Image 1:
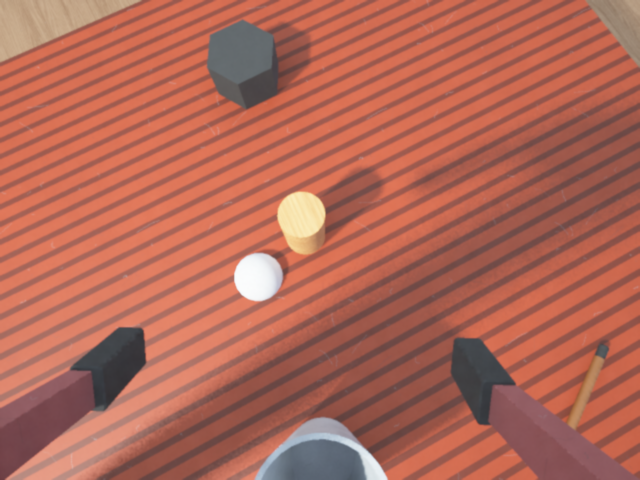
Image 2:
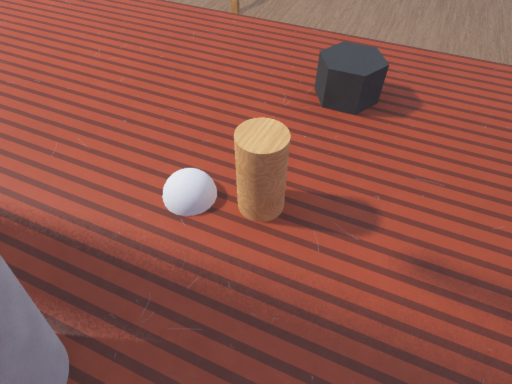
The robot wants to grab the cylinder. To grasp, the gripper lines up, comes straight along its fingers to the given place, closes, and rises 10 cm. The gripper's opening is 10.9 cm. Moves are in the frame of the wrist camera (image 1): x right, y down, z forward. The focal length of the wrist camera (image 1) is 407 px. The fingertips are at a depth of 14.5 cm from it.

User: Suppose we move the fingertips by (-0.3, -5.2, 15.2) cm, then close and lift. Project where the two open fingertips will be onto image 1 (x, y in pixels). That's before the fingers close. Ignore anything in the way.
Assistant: (230, 220) and (379, 224)

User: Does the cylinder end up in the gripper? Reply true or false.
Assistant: true

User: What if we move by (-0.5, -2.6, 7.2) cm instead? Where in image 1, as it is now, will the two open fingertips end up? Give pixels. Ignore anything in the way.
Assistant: (194, 263) and (398, 268)
